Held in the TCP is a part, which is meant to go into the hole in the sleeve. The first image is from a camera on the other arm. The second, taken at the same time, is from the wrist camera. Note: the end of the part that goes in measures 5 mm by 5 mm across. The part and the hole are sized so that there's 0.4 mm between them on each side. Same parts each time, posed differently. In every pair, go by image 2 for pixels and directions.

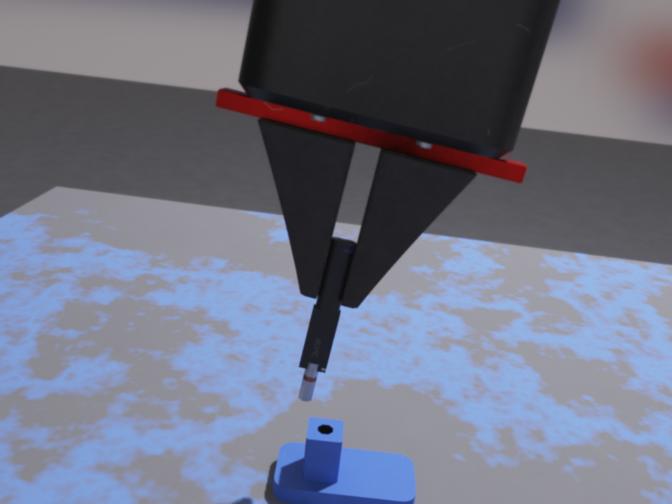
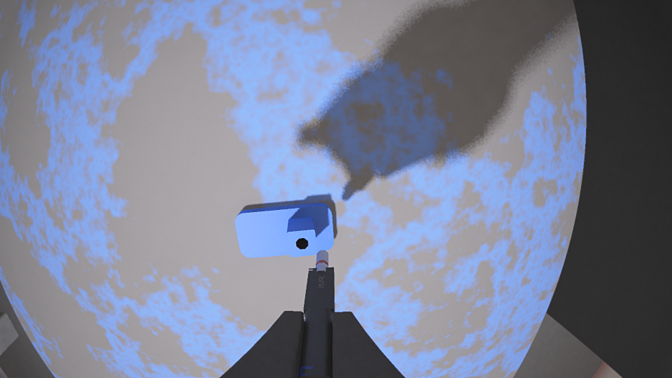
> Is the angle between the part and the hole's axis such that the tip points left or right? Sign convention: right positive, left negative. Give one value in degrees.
7.5
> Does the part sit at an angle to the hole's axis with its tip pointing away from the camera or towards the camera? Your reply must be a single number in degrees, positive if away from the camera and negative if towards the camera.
-4.8
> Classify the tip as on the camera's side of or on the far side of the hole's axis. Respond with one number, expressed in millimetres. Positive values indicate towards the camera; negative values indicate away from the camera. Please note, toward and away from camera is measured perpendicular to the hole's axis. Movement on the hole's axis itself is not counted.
-0.8
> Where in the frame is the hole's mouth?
[302, 243]
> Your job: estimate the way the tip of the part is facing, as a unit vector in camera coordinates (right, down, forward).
[-0.01, -0.31, 0.95]
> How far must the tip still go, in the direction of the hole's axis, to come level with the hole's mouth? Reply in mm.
12.4 mm

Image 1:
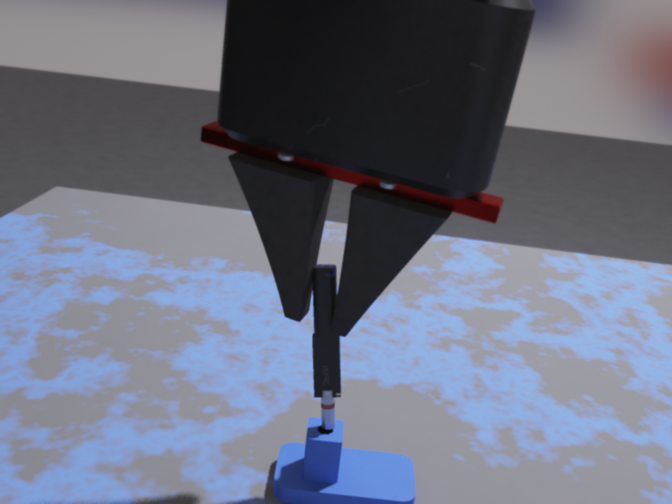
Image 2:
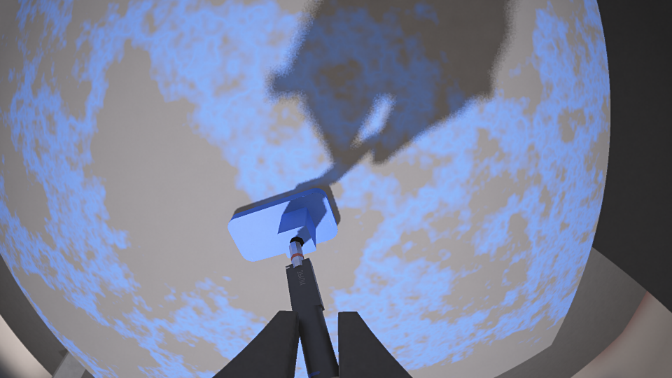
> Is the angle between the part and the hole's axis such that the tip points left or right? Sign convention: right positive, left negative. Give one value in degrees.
-9.8
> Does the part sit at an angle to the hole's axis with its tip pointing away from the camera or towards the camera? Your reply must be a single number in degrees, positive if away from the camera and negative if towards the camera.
-3.6
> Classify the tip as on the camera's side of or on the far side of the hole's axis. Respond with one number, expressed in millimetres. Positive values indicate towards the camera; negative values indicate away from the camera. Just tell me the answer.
-1.0
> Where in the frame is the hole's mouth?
[296, 242]
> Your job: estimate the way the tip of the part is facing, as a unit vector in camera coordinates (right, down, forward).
[-0.24, -0.42, 0.88]
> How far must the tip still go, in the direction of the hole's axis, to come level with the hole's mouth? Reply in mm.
1.2 mm

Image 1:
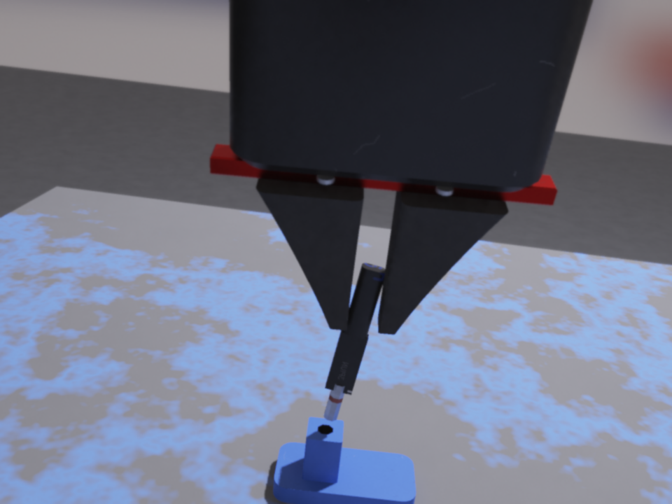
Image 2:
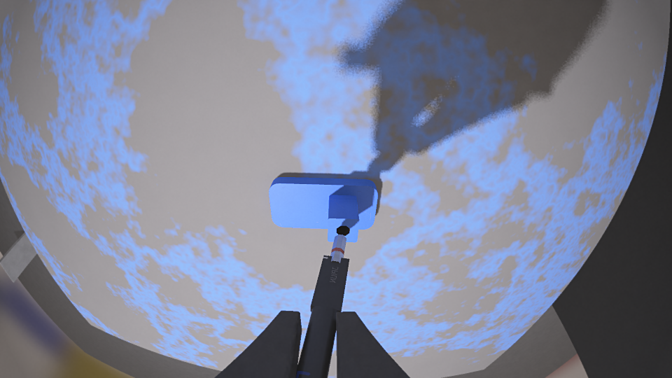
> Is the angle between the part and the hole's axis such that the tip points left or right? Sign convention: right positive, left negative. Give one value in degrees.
8.3
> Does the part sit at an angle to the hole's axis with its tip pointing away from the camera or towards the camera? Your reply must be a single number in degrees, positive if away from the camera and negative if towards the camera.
0.8
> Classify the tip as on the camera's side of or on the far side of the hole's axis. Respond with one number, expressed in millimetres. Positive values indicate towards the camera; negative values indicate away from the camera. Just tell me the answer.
1.0
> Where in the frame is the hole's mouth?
[343, 230]
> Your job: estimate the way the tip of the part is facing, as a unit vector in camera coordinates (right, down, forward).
[0.14, -0.50, 0.85]
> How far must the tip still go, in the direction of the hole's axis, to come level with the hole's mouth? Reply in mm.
6.4 mm

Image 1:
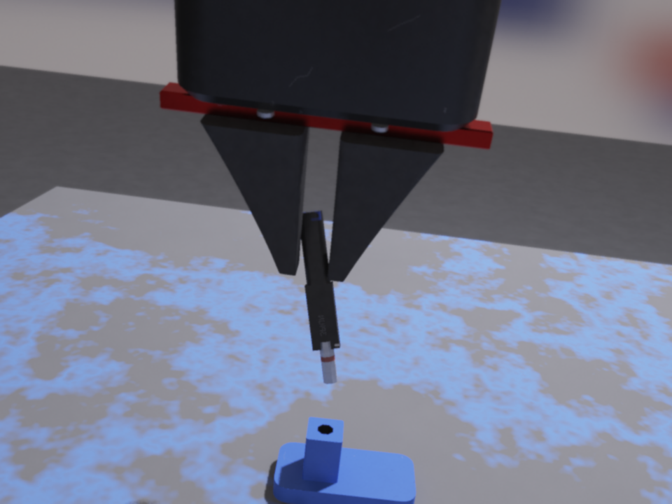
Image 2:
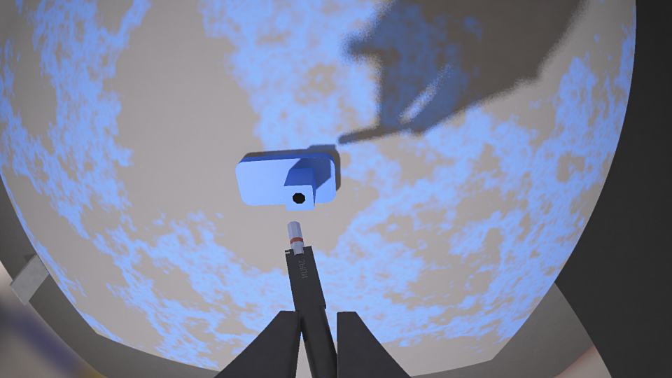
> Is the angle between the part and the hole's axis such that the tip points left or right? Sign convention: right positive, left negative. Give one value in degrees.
-16.3
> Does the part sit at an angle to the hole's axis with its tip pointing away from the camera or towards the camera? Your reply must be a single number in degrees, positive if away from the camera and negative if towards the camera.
-10.3
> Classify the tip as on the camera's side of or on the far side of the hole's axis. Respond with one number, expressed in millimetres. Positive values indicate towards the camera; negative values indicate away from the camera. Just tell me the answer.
0.0
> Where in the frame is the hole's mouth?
[298, 198]
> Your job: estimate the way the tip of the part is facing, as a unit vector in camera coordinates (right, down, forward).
[-0.25, -0.66, 0.71]
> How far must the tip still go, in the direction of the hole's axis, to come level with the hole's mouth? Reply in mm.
21.0 mm
